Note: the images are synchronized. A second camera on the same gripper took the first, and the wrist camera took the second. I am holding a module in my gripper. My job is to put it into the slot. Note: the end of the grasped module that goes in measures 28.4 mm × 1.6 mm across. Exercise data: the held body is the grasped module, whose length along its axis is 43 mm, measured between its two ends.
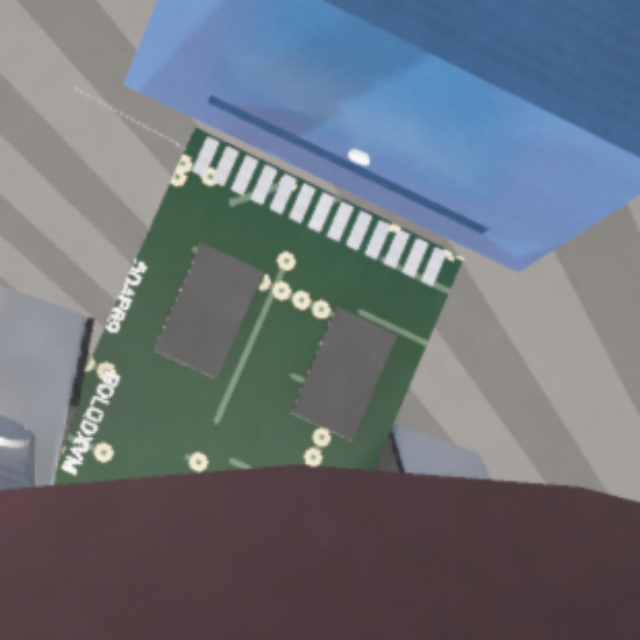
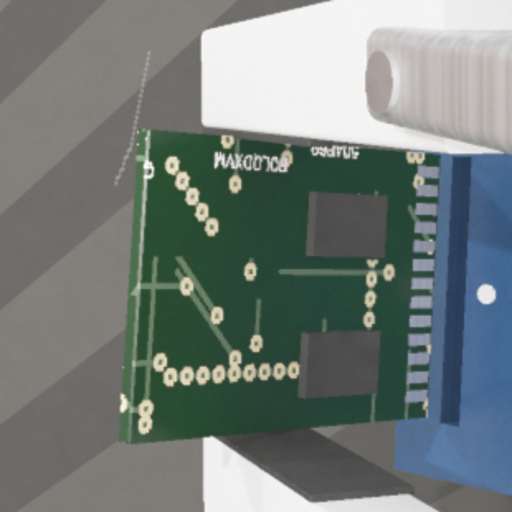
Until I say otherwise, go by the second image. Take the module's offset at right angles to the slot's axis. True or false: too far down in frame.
False
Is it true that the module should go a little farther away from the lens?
No
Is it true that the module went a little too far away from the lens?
Yes
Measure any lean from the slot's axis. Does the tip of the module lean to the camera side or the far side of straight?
It leans to the camera side, by 3°.
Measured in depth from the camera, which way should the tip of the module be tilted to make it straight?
Away from the camera
